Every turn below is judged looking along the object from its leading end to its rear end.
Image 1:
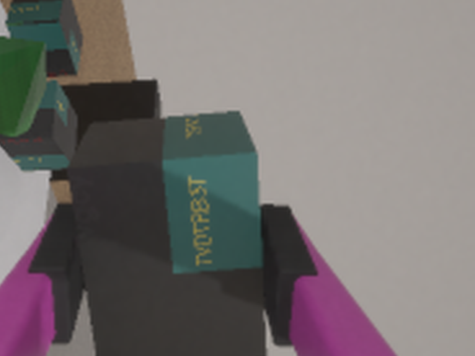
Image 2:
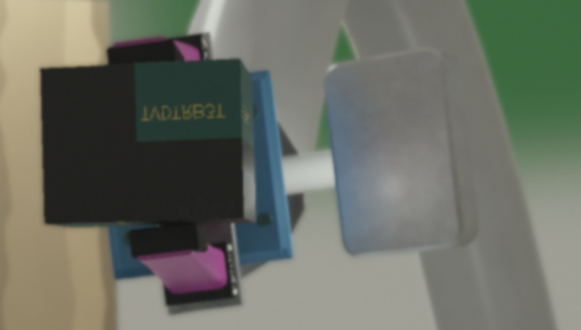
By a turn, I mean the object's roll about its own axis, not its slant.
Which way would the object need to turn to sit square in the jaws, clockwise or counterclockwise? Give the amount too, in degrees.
counterclockwise, 6°
